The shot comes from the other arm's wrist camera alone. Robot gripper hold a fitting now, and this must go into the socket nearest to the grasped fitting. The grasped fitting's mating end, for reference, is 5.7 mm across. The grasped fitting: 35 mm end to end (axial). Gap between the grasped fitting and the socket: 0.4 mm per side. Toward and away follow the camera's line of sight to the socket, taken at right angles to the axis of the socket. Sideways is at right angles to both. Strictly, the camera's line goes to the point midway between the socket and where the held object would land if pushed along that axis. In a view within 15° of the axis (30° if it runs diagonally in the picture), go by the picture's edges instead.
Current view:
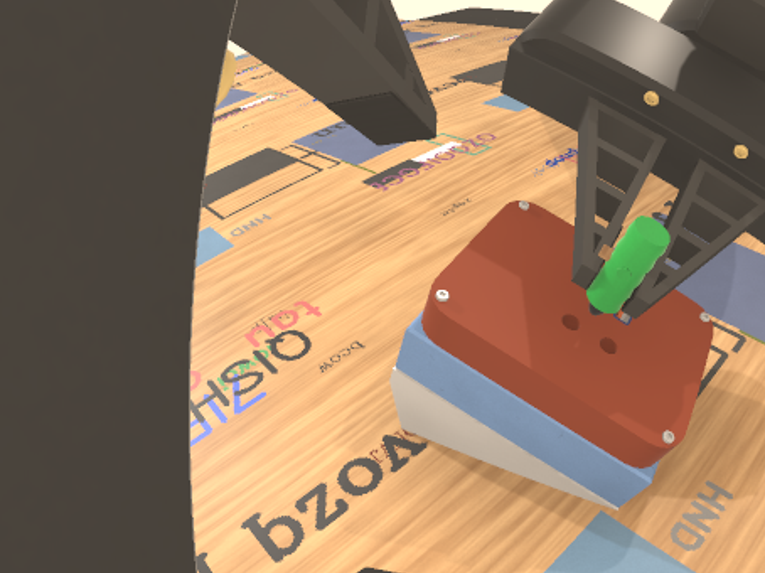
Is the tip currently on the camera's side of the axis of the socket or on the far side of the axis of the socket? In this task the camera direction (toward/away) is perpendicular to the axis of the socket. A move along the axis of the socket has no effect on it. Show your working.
Tip at (593, 311), socket at (571, 322)
Gap along the axis ≈ 10.9 mm
Pushed straight in, it lands at (579, 332)
Its miss has a component of 4.1 px towards the camera
Scale that way ≈ 2.18 px/mm
Offset = 4.1 / 2.18 = 1.9 mm
Answer: Camera's side
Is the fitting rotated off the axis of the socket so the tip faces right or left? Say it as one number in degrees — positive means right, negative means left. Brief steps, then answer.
Tip at (593, 311)
30 mm back along its center line: (642, 244)
If it were straight, that would be at (639, 241)
The difference has a component of 4.1 px right
At about 3.73 px/mm, that's 4.1 / 3.73 = 1.1 mm
Its back end leans asin(1.1 / 30) = 2° that way, so its tip points left
Answer: -2
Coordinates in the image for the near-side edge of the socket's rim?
(567, 328)
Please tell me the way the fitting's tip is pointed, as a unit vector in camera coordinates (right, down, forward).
[-0.28, 0.57, 0.77]
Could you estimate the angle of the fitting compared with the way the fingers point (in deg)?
70°
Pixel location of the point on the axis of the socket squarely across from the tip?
(584, 300)
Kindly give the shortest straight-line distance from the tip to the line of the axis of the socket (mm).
4.5 mm
